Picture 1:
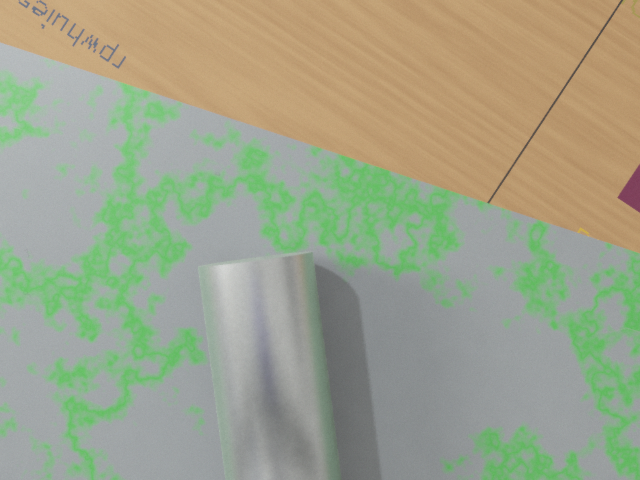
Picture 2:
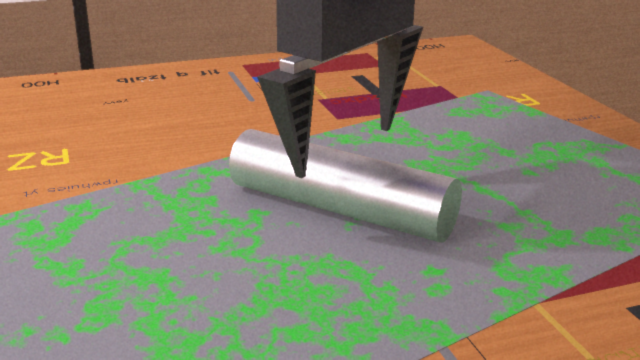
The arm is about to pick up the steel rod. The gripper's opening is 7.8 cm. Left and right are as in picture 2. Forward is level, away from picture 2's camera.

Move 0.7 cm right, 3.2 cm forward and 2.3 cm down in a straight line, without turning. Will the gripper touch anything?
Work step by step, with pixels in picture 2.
Path of the gripper's tip: [346, 151] to [354, 164]
Height above the table: 3.7 cm to 1.4 cm
After 2.8 cm, a finger hits the steel rod at [308, 182].
Answer: Yes
